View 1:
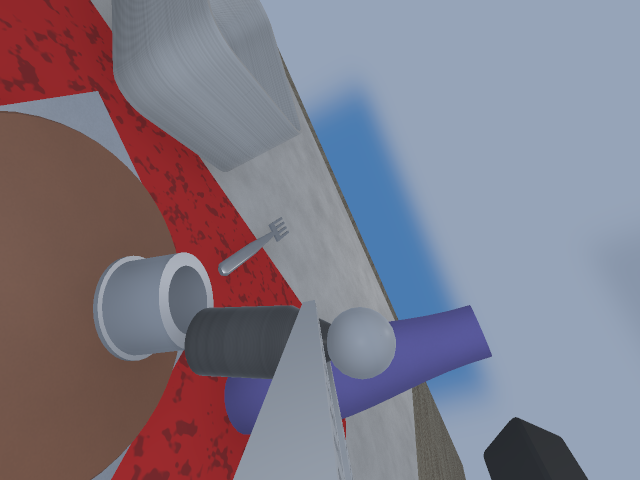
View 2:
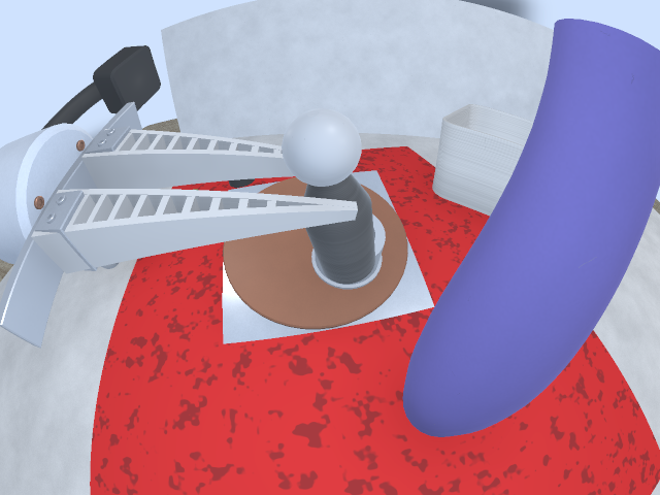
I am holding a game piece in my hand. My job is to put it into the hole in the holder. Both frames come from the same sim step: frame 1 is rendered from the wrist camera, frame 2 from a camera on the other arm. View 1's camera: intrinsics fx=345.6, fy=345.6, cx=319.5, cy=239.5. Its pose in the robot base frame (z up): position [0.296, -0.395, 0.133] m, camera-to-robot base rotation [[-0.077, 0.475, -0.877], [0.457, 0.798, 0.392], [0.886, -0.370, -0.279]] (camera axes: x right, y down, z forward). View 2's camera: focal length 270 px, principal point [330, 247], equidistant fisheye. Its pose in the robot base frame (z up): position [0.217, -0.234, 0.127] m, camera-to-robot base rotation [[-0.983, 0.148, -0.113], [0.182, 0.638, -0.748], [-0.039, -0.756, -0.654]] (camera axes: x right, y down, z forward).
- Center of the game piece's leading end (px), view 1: [206, 340]
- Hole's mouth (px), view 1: [189, 299]
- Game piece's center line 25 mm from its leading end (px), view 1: [259, 341]
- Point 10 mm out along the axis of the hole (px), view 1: [212, 296]
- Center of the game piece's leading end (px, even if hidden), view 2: [347, 259]
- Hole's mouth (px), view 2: [349, 232]
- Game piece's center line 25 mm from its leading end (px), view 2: [340, 228]
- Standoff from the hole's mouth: 2.5 mm
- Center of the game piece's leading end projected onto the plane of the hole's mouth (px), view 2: [347, 262]
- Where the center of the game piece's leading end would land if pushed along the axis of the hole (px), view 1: [201, 341]
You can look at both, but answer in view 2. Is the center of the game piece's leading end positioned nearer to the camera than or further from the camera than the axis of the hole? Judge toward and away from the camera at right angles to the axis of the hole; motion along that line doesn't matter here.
Nearer
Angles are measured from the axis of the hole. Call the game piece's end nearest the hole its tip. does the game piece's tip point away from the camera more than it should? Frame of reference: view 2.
yes
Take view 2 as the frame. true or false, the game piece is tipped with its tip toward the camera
false
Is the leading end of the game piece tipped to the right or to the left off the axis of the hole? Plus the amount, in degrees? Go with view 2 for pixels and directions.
10 degrees right
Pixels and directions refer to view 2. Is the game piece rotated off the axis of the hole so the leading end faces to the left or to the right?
Right
